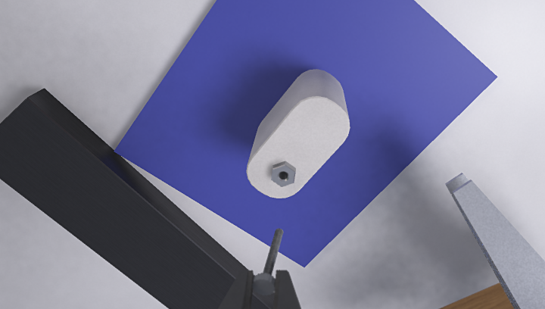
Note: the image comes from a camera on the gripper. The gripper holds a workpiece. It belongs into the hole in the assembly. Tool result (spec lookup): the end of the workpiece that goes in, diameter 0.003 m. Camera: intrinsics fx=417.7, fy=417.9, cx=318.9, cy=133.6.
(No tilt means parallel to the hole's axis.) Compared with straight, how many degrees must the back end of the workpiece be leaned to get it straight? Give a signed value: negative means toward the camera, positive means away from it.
-6°

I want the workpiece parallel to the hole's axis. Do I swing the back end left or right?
Right

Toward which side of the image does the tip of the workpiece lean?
Right

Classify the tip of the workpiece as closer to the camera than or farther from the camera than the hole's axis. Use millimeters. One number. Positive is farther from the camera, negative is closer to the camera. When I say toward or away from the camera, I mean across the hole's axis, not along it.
-2.5

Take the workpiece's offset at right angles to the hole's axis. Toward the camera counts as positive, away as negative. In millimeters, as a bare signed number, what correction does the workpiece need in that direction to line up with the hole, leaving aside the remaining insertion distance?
-2.5
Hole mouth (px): (283, 176)
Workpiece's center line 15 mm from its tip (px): (270, 263)
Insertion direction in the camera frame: [-0.02, -0.42, 0.91]
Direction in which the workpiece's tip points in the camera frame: [0.11, -0.49, 0.86]
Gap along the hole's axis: 41.8 mm
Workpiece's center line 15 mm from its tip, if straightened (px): (276, 260)
